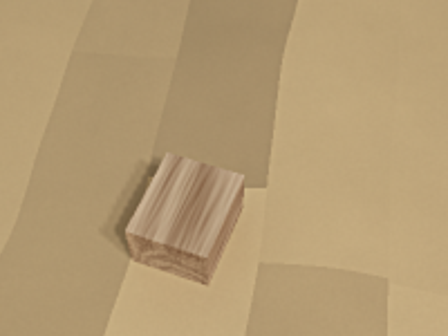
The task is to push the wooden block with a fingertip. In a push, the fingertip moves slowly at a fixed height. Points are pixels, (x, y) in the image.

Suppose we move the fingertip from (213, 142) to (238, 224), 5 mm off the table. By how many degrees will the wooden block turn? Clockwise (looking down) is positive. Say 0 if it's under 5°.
35
